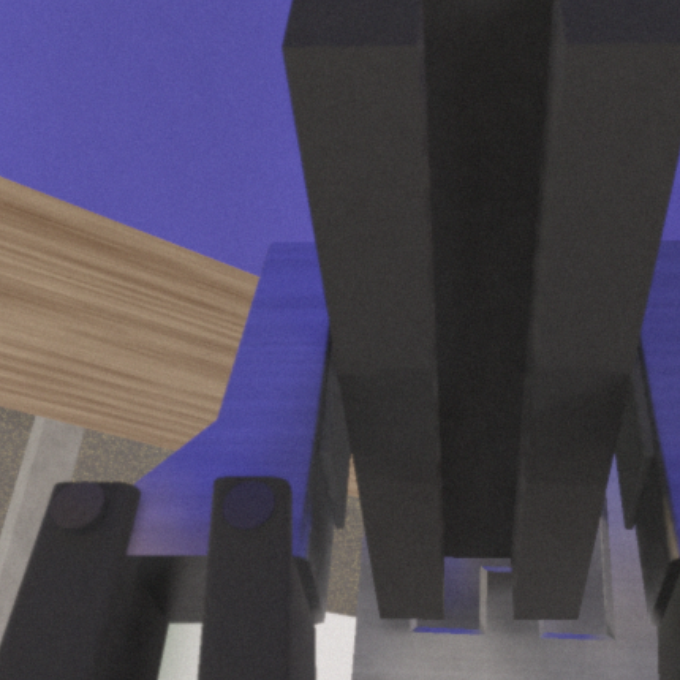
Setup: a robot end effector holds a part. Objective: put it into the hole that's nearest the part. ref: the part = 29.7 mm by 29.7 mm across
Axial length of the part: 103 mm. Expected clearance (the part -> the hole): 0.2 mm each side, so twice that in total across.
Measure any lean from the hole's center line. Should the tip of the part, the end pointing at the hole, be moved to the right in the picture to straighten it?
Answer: No
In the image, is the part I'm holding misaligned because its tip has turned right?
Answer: Yes
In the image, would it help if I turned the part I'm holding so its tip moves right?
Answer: No
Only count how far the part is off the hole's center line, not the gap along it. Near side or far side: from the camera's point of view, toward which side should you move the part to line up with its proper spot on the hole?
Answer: Far side
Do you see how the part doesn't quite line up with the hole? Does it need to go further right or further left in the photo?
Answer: It needs to go further right.
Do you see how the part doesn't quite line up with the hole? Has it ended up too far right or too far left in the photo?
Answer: It's ended up too far left.
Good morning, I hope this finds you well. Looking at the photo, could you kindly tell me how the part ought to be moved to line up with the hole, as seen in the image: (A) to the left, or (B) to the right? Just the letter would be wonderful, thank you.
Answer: B
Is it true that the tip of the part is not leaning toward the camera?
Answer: No
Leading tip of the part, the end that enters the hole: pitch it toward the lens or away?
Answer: Away
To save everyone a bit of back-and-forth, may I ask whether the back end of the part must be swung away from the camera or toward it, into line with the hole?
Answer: Toward
